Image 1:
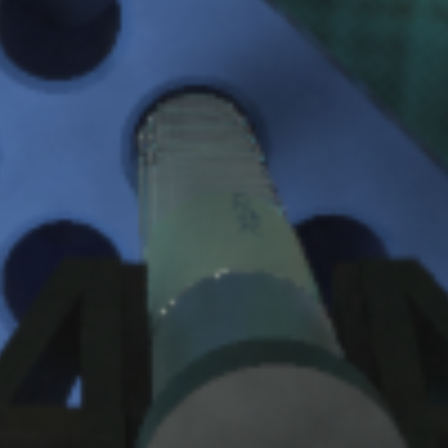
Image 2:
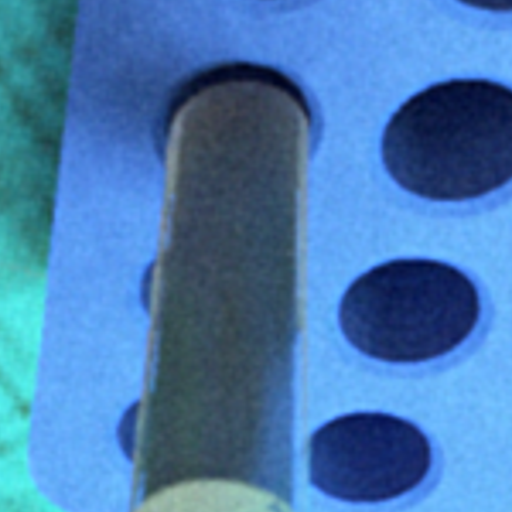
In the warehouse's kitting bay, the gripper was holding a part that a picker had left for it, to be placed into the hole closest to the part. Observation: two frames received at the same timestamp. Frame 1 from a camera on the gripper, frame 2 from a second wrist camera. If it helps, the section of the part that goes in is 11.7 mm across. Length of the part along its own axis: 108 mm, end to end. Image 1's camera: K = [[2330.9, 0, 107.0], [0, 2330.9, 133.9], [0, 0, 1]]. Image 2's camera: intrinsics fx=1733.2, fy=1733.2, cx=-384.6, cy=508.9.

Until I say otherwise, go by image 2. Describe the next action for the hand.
It's lined up and straight, so push it straight in.
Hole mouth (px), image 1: [195, 149]
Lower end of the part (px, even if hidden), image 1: [195, 153]
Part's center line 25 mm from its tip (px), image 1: [206, 200]
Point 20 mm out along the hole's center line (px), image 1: [204, 186]
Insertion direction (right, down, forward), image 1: [0.00, -0.15, 0.99]
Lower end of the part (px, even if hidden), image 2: [238, 135]
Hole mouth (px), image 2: [236, 130]
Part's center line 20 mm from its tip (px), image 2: [230, 263]
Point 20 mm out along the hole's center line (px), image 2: [228, 256]
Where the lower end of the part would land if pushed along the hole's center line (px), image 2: [238, 129]
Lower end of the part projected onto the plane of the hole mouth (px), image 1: [195, 151]
